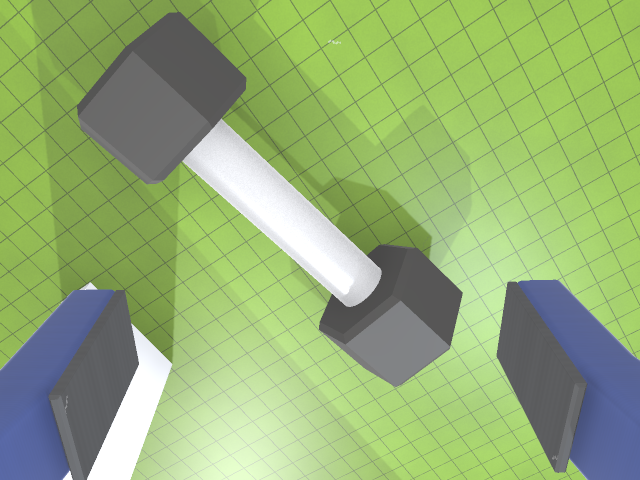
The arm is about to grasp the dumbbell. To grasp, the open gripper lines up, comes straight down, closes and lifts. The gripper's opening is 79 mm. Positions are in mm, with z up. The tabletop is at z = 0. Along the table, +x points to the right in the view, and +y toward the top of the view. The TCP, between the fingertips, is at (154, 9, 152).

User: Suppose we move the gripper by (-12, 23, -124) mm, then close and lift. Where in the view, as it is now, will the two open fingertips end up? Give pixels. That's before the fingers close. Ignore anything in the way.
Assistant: (186, 105) and (382, 101)

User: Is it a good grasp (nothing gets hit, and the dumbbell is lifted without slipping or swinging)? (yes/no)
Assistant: no
